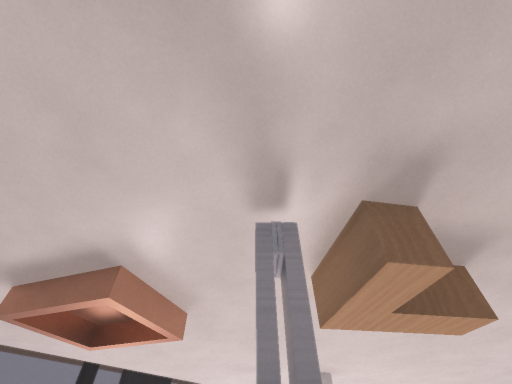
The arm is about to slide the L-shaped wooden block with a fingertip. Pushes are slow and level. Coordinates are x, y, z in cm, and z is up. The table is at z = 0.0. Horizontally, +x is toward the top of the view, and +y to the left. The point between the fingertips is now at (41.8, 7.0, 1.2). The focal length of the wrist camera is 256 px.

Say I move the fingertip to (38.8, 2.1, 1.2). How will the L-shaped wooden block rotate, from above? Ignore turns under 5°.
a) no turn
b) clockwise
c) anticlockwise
a
